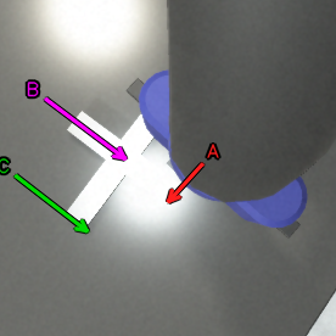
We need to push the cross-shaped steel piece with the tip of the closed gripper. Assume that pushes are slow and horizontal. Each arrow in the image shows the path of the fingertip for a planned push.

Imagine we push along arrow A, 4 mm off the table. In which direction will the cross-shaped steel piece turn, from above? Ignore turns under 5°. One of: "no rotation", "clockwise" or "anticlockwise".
clockwise
